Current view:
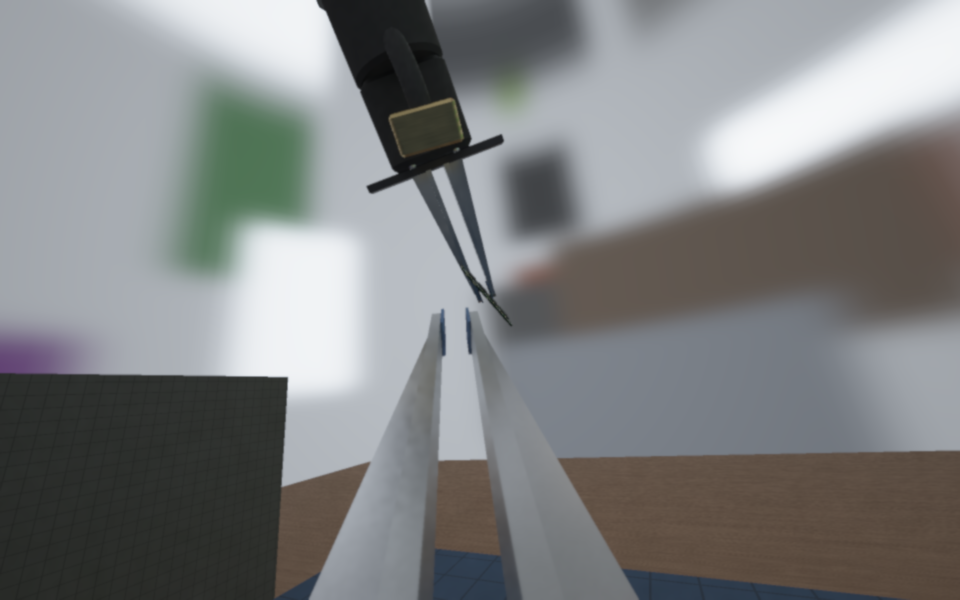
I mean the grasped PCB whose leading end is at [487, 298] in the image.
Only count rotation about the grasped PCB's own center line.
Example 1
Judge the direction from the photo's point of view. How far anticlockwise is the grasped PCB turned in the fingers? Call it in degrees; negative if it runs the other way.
19.7
